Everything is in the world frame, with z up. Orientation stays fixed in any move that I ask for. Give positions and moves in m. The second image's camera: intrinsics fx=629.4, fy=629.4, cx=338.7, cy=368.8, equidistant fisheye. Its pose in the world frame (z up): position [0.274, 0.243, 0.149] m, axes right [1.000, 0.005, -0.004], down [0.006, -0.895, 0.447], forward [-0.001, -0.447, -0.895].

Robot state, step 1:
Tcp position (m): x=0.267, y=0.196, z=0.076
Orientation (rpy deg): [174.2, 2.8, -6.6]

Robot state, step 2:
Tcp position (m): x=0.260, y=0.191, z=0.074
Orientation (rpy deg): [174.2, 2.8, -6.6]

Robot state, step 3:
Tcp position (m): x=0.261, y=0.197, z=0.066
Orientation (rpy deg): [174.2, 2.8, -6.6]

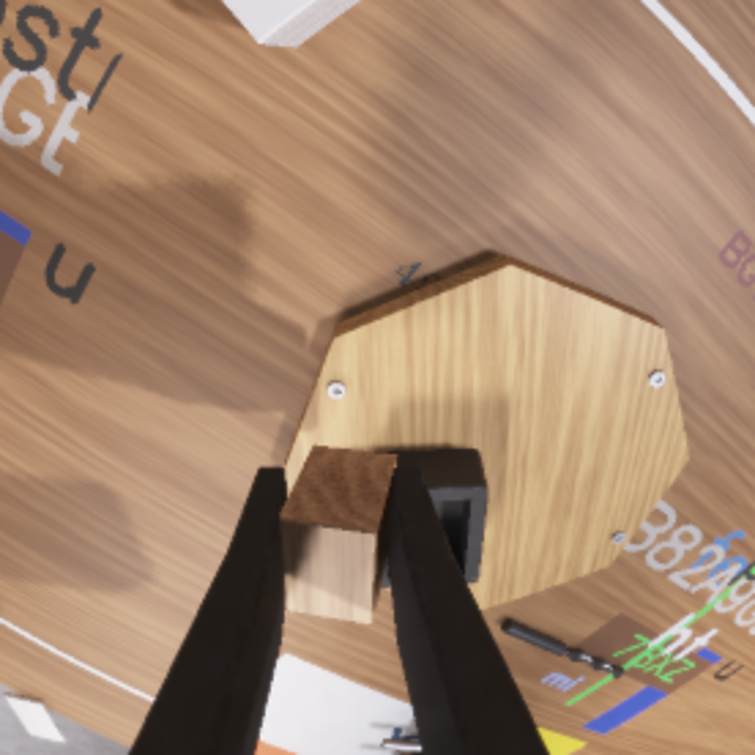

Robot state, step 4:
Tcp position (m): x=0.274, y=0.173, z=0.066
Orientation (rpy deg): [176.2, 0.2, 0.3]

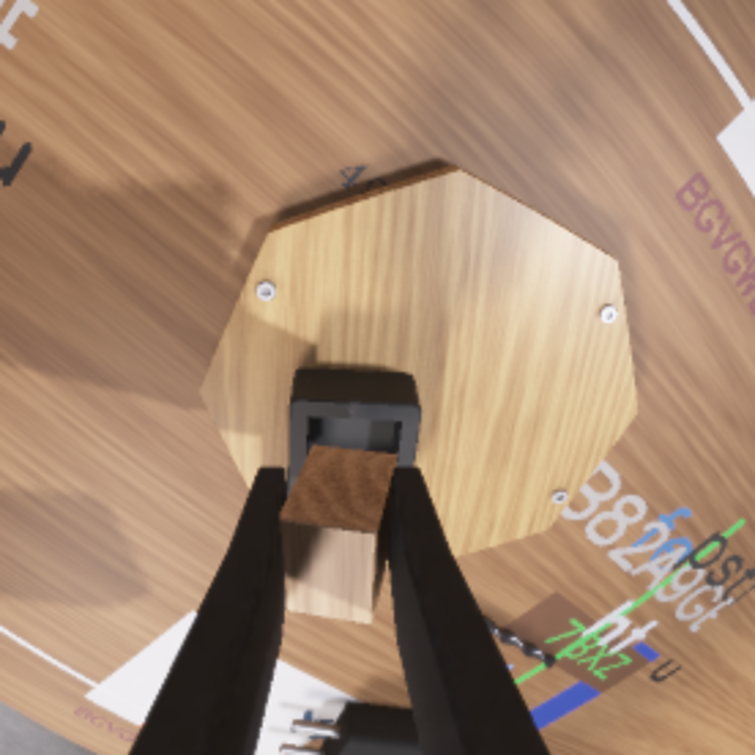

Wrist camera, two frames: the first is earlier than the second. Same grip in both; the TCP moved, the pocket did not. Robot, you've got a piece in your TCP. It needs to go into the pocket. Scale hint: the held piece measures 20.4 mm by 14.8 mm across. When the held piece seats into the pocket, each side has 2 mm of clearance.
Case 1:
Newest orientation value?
[176.2, 0.2, 0.3]

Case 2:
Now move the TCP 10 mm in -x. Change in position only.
x=-0.010, y=0.000, z=0.000

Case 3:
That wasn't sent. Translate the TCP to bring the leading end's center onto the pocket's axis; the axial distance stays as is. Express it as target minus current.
x=0.000, y=-0.006, z=0.000
